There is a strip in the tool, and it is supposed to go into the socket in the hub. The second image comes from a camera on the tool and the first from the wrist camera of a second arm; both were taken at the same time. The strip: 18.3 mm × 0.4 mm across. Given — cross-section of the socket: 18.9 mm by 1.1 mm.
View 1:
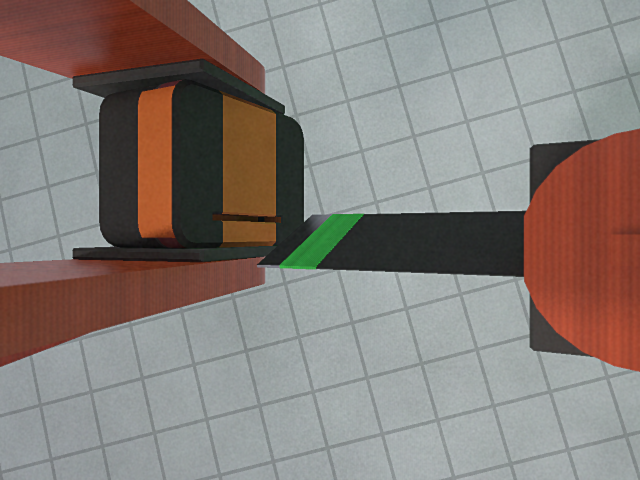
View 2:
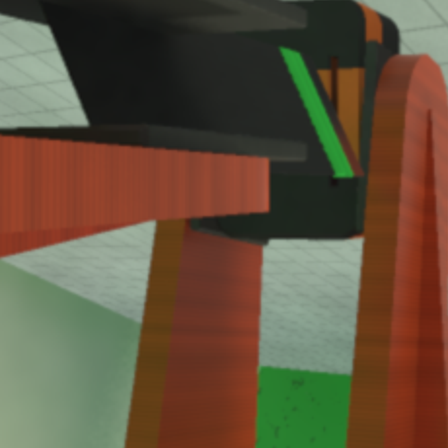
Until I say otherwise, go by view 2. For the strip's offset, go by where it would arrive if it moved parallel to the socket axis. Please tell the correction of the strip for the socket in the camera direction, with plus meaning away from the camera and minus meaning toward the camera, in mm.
+3 mm

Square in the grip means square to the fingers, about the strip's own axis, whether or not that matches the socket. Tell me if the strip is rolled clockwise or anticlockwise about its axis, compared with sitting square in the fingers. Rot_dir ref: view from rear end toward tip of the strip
anticlockwise

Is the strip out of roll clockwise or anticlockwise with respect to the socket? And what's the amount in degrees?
anticlockwise, 26°
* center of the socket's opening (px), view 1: (251, 218)
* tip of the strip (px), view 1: (287, 238)
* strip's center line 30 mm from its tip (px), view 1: (476, 239)
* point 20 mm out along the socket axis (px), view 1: (359, 216)
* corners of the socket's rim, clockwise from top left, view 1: (213, 213), (282, 216), (282, 222), (213, 220)
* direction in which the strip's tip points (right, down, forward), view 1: [-0.88, 0.00, 0.48]
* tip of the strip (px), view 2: (336, 116)
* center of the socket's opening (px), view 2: (333, 121)
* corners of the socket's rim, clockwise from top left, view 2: (330, 56), (337, 55), (336, 186), (329, 186)
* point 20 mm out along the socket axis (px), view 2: (272, 110)
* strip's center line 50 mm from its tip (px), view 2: (122, 76)
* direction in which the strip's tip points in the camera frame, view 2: [0.33, 0.01, 0.94]
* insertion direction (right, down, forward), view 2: [0.33, 0.01, 0.94]
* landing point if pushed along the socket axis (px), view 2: (355, 119)
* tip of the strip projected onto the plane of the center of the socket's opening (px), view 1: (251, 238)
